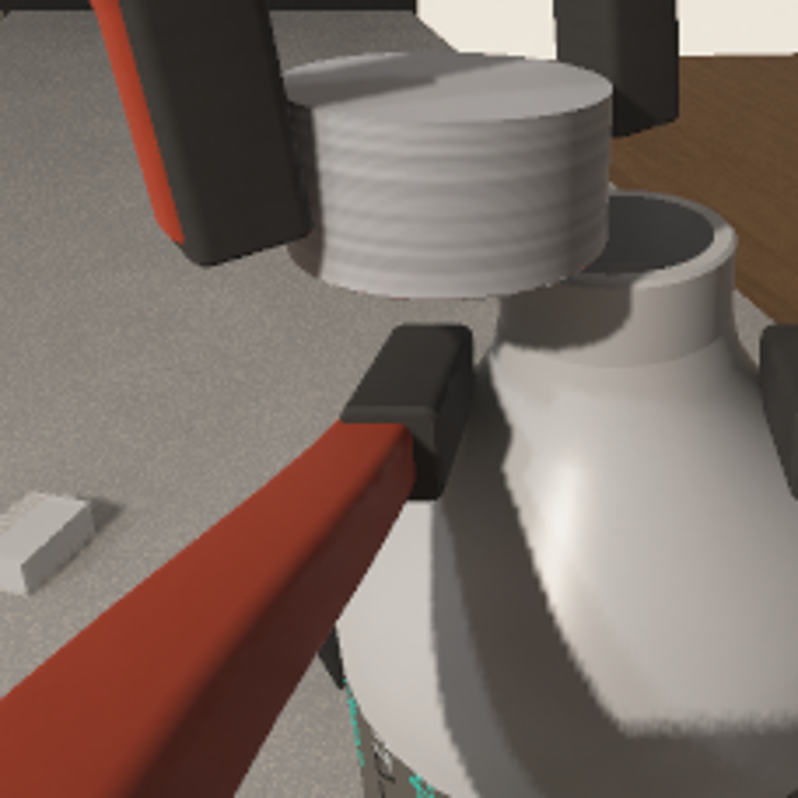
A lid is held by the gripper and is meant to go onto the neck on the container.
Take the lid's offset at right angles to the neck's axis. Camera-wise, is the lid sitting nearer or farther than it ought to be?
nearer
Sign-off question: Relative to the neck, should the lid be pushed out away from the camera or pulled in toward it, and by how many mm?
Out away from the camera, 9.9 mm
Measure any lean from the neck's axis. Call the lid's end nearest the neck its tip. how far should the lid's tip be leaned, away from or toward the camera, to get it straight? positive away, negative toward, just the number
+2°
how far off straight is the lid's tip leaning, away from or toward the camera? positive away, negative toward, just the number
-2°
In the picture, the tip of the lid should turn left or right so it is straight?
right
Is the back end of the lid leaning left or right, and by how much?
Right, 3°
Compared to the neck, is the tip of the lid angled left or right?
Left.
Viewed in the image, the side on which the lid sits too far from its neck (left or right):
Left
